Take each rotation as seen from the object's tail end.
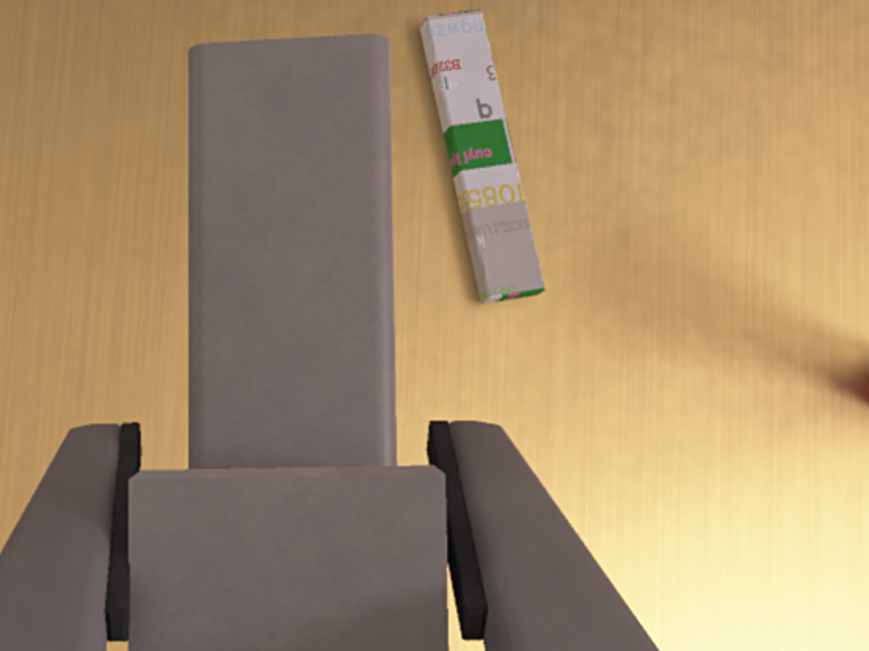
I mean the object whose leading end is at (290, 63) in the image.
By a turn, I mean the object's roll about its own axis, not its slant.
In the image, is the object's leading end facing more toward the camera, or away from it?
away
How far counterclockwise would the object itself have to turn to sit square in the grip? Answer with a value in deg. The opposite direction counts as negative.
-6.1
